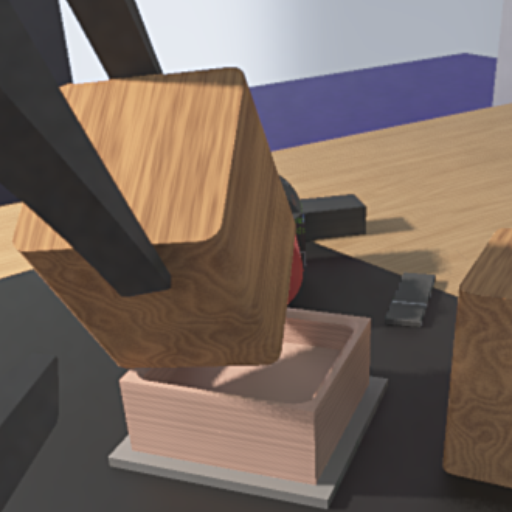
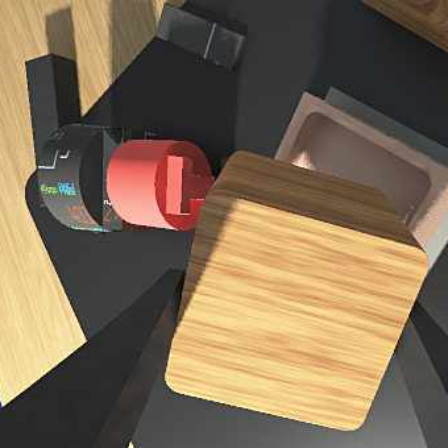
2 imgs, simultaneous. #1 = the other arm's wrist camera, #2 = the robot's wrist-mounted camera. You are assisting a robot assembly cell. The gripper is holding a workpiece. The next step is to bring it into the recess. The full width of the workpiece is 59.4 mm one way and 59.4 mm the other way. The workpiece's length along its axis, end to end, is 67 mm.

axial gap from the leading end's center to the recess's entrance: 19.5 mm
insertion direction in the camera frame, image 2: [0.50, -0.15, 0.85]
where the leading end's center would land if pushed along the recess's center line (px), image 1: [211, 341]
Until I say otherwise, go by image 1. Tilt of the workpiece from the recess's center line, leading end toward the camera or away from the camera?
away
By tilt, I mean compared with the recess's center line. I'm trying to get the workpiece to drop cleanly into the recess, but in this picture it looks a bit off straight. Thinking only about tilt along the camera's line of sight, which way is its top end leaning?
Toward the camera
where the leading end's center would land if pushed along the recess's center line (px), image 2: [313, 244]
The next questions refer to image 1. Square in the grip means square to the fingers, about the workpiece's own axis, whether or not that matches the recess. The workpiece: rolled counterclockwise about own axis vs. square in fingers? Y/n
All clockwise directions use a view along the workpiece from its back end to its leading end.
no
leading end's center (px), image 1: [206, 291]
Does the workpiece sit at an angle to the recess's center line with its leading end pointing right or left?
right
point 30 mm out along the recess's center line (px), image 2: [295, 208]
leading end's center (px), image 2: [290, 246]
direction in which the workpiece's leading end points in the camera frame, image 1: [0.21, 0.39, 0.89]
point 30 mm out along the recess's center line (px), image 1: [247, 267]
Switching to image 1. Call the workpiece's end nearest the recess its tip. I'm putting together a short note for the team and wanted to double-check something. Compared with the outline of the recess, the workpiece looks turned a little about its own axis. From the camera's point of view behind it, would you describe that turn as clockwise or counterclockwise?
Counterclockwise
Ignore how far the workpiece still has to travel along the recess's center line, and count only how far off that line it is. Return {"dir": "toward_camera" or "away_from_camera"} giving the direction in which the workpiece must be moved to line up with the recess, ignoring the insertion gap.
{"dir": "toward_camera"}
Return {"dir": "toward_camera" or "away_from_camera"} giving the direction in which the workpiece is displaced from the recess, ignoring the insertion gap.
{"dir": "away_from_camera"}
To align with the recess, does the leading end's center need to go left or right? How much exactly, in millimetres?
right, 14.4 mm
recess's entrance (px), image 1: [252, 347]
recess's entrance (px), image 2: [331, 210]
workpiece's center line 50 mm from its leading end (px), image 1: [152, 196]
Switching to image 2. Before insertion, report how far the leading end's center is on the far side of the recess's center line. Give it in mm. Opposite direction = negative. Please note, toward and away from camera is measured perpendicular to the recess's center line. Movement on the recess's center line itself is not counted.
8.2
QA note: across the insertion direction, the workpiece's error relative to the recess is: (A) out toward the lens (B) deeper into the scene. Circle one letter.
B
